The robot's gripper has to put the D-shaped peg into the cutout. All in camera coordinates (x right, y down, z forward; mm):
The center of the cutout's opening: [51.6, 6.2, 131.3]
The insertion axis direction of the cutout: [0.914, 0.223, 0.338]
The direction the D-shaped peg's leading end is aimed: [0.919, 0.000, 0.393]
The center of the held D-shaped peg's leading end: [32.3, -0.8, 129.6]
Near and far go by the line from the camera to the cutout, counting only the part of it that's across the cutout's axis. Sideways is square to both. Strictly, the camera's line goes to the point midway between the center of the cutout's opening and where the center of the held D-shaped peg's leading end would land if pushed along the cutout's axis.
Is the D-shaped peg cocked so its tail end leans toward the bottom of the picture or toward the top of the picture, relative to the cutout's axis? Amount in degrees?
12 deg down

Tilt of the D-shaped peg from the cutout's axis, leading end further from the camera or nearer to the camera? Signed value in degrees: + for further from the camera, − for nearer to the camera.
5

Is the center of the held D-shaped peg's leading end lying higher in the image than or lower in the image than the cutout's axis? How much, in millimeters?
2 mm higher

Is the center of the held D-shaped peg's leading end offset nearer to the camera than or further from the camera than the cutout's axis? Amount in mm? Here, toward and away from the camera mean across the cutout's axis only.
5 mm further
